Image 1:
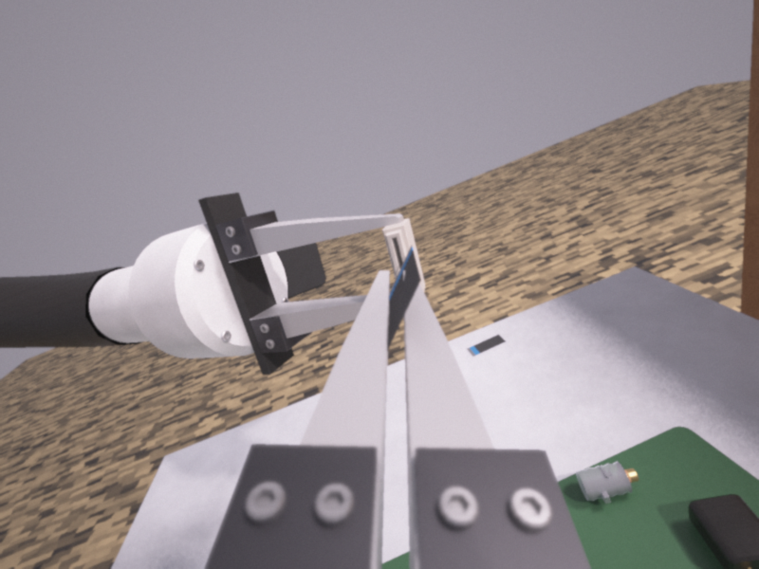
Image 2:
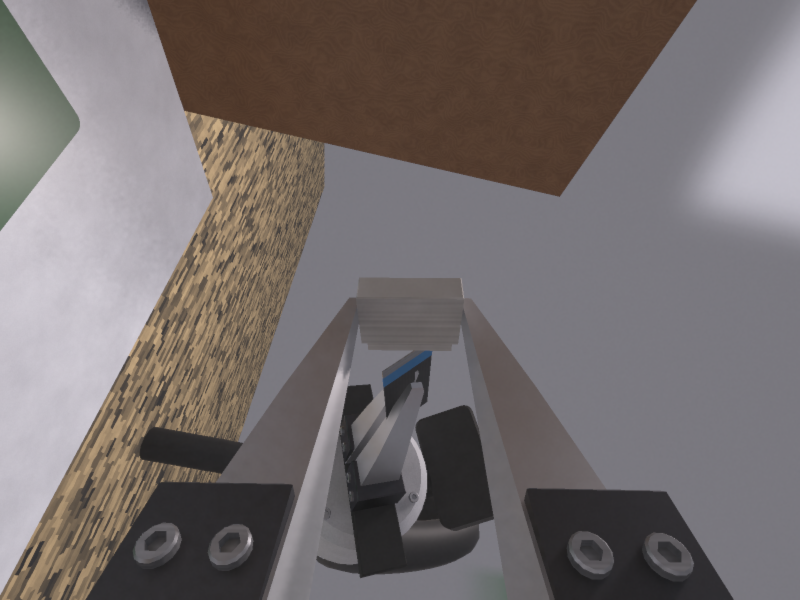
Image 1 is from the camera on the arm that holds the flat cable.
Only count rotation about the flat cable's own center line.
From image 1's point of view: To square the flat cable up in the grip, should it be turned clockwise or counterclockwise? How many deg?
Counterclockwise, 24°
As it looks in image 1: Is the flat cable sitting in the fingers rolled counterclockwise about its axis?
No
